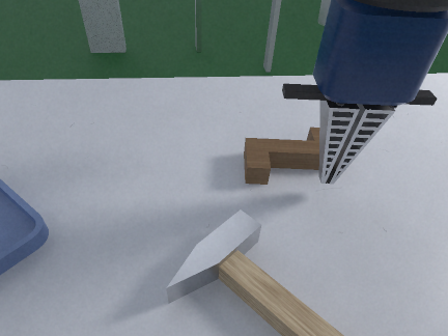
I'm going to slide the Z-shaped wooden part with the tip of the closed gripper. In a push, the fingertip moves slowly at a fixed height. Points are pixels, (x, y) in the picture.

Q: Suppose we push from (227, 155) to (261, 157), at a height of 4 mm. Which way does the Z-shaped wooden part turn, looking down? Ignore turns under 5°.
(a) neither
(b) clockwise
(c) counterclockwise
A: a
